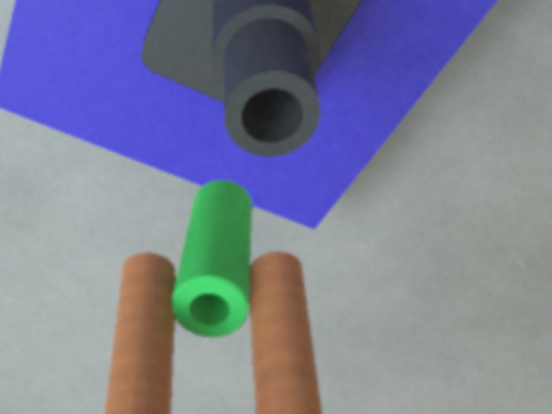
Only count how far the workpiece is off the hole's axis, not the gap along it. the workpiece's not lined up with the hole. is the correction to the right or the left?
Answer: to the right
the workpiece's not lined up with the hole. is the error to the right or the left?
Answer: to the left
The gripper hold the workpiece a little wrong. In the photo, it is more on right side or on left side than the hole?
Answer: Left side
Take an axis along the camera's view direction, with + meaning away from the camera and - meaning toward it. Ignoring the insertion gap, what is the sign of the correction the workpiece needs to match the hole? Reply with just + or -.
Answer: -
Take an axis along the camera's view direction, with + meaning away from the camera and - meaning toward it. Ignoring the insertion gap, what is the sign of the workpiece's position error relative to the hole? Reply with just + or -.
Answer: +
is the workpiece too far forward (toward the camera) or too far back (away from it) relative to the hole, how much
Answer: too far back, 8 mm
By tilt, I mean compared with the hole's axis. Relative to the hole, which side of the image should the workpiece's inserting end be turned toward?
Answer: Left
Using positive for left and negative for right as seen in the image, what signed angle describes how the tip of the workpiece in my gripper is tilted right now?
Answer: -2.6°
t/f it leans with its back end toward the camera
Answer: true
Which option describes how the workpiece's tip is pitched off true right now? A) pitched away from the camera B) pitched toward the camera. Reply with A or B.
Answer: A
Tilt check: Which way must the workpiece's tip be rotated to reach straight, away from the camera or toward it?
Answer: The tip must be rotated 11.6° toward the camera.
